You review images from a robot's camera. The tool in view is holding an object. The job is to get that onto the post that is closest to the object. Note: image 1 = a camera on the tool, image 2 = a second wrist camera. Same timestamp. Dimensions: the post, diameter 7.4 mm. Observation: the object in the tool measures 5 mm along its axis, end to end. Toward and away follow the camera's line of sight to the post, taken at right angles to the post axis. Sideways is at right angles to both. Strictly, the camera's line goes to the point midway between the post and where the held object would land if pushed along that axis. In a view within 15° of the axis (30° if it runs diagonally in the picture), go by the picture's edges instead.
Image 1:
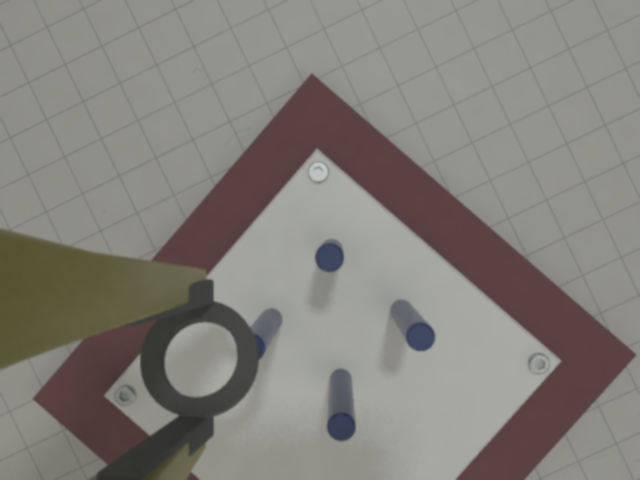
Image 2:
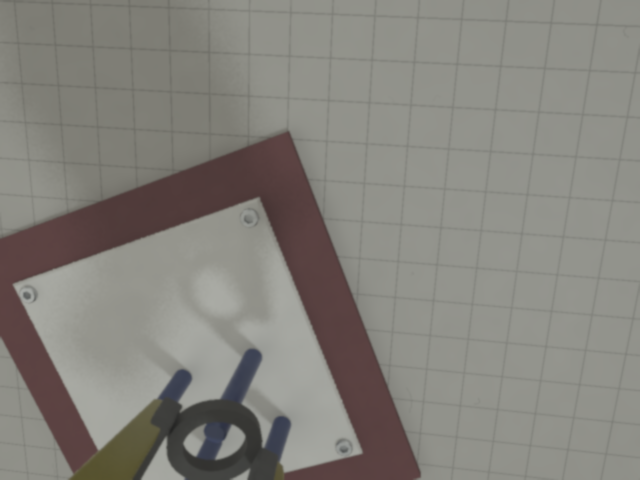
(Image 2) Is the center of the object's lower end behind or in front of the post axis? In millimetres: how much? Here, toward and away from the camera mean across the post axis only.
in front, 9.3 mm
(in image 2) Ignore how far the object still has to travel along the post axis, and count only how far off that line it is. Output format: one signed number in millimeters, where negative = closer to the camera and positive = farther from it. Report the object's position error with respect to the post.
-9.3
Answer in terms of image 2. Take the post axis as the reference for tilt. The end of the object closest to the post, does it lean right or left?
It leans left.
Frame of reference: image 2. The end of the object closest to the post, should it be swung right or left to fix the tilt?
It should be swung right.
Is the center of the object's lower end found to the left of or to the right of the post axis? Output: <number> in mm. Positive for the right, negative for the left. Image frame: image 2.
0.2
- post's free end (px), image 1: (250, 348)
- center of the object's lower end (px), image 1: (202, 360)
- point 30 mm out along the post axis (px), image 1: (230, 376)
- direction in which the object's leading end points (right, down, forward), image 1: [0.04, 0.33, 0.94]
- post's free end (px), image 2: (214, 433)
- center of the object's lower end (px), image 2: (214, 435)
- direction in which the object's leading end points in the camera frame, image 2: [-0.19, -0.43, 0.88]
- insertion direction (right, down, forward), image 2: [0.13, -0.29, 0.95]
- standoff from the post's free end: 13.2 mm
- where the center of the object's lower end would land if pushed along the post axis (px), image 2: (226, 410)
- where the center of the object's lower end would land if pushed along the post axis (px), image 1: (213, 349)
